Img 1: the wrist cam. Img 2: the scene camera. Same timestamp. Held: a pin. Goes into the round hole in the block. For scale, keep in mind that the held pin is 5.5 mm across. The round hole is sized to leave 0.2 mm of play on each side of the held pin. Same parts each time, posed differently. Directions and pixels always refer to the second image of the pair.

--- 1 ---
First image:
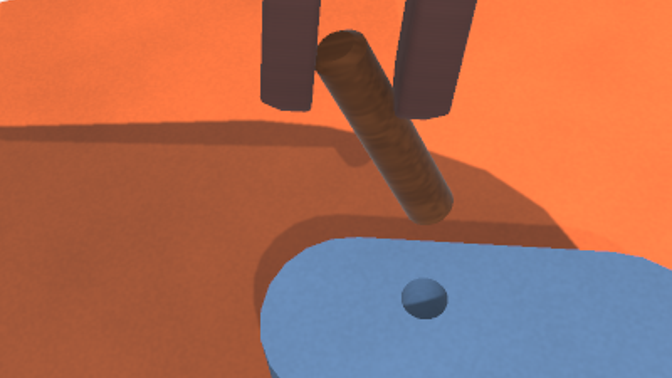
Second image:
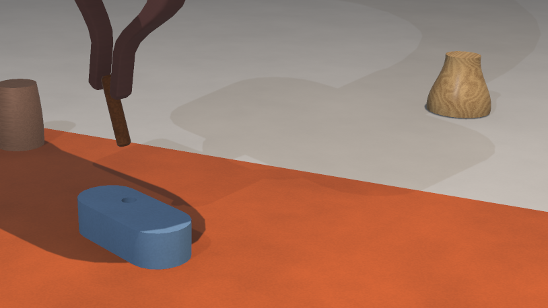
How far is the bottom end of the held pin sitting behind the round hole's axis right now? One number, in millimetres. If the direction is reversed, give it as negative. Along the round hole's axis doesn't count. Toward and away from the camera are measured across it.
-2.2
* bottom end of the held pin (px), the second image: (124, 145)
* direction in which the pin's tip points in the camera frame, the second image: [0.22, 0.97, 0.10]

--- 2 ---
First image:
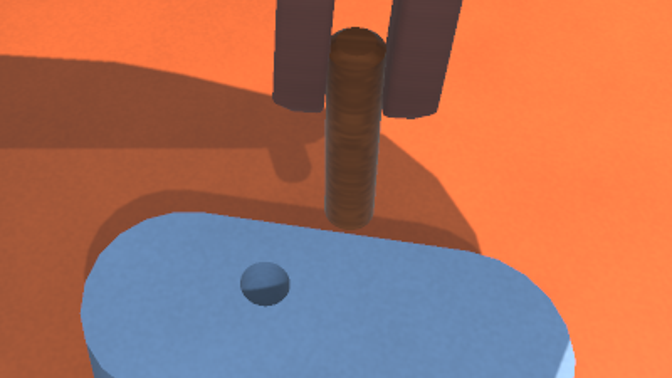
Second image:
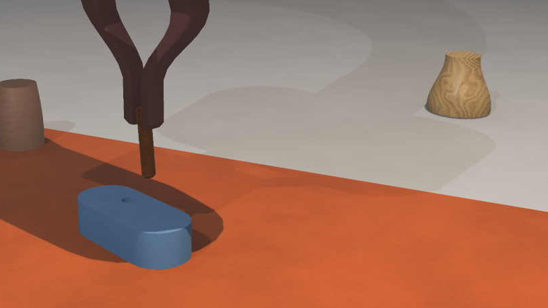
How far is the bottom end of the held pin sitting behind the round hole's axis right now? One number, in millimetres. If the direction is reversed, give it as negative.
-5.0
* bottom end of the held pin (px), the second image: (149, 176)
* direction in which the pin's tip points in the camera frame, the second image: [0.05, 0.96, 0.28]

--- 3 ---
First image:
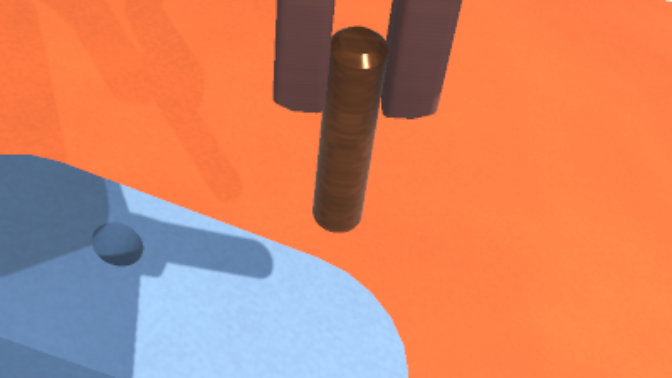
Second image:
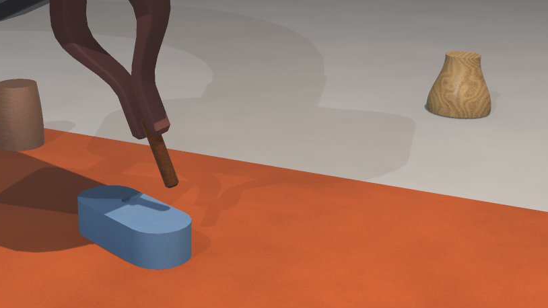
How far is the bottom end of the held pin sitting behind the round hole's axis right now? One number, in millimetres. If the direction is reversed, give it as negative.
-14.2
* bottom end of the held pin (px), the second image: (172, 186)
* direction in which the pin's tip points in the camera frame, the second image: [0.33, 0.93, 0.16]

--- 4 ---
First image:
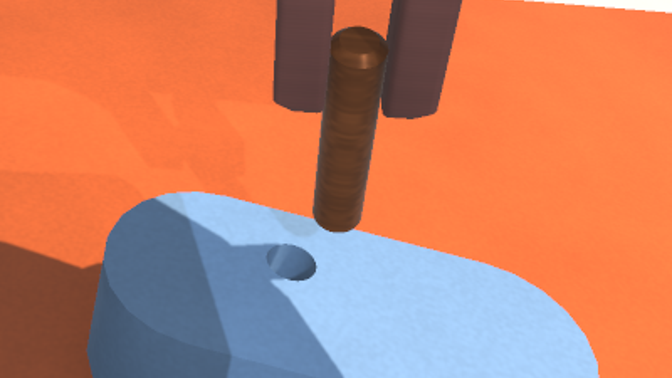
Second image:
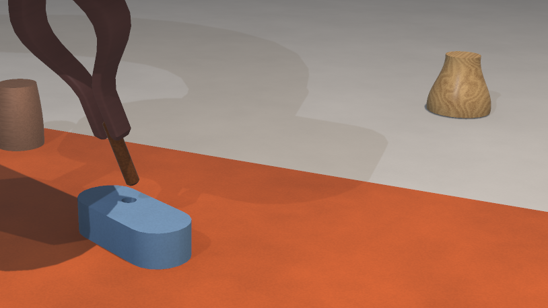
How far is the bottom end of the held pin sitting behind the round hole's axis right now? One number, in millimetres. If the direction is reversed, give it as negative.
-2.6
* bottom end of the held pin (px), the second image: (133, 183)
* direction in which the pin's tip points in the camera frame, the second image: [0.30, 0.88, 0.36]

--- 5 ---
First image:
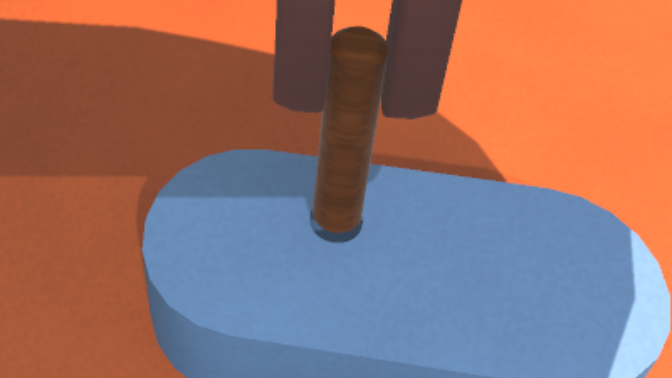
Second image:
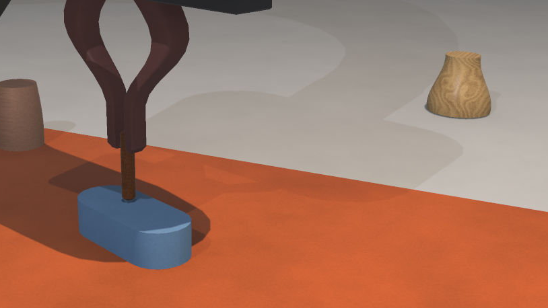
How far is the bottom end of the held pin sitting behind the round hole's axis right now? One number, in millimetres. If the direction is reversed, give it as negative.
0.0
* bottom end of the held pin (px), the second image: (128, 198)
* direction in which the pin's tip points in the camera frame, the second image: [-0.01, 0.95, 0.30]

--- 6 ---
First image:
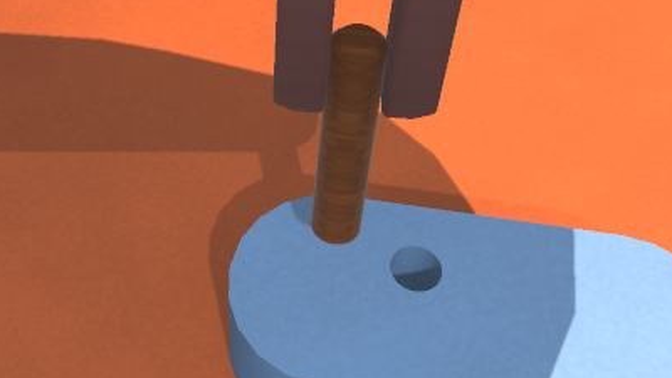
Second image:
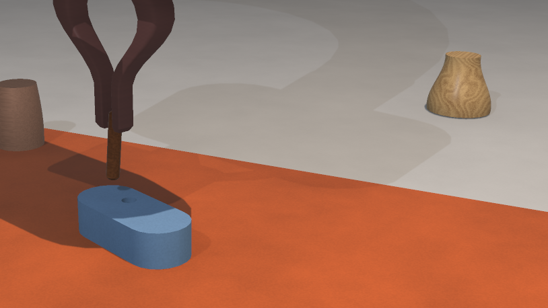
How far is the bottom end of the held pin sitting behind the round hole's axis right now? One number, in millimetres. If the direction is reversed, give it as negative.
7.7
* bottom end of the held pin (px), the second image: (112, 178)
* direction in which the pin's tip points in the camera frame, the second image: [-0.08, 0.97, 0.24]
